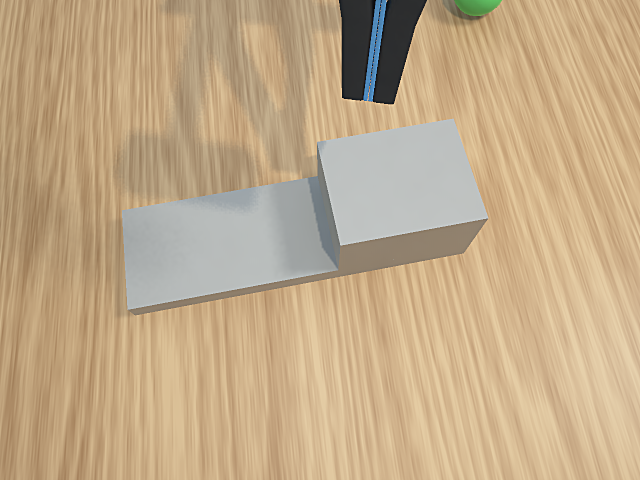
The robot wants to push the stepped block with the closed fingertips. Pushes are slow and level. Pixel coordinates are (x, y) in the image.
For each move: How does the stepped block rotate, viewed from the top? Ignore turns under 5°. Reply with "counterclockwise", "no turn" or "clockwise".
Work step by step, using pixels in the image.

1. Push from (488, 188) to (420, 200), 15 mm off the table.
Center of mass: (346, 212)
The line of the push goes through the center of mass.
That leaves almost no lever to turn it.
Answer: no turn
